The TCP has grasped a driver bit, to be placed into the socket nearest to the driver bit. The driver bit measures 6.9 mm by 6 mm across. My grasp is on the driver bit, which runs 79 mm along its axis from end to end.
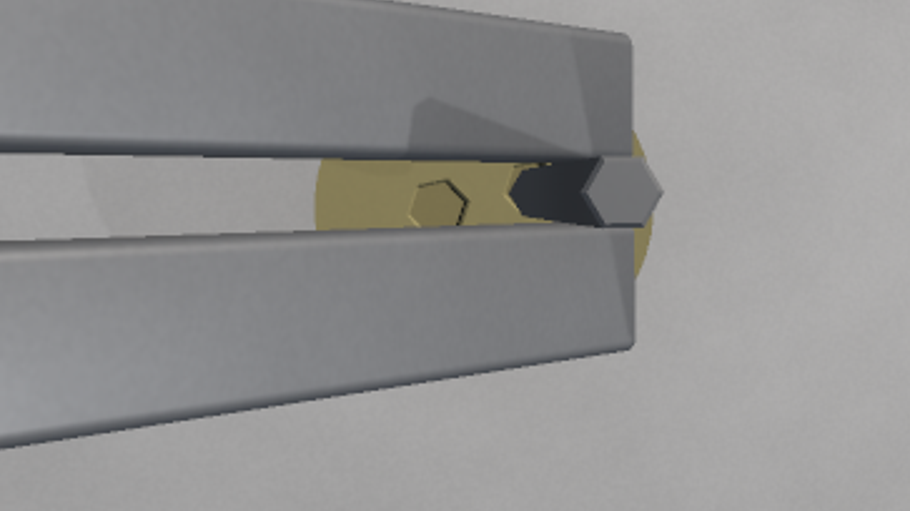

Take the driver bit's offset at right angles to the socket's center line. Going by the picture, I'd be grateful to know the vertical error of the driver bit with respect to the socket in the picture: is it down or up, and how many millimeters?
Down, 0.7 mm
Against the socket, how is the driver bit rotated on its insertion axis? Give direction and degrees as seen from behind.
Clockwise 11.9°
